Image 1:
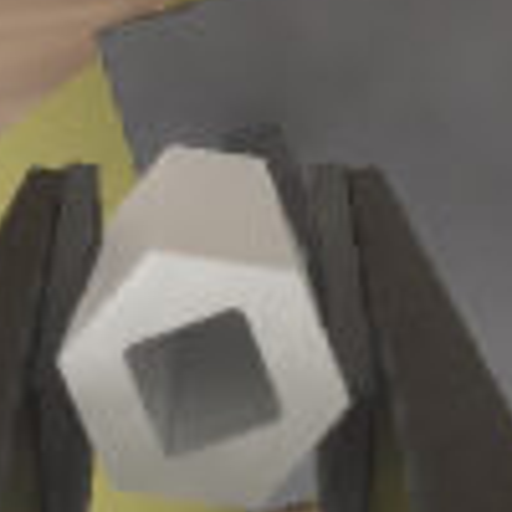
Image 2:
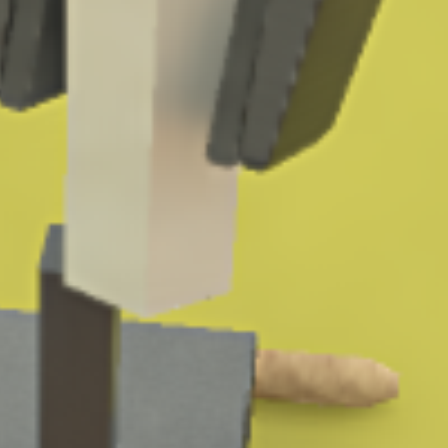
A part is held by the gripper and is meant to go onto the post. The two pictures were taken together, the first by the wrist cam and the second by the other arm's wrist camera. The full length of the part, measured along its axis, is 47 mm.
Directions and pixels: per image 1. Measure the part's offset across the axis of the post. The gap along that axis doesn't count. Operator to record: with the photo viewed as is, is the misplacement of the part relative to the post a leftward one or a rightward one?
Leftward
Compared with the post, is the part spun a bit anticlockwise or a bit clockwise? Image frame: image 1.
anticlockwise
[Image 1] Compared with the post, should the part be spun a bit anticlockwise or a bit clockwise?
clockwise
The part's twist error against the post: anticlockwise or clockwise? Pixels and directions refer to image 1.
The twist error is anticlockwise.
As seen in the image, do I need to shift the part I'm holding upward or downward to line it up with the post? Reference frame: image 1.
upward
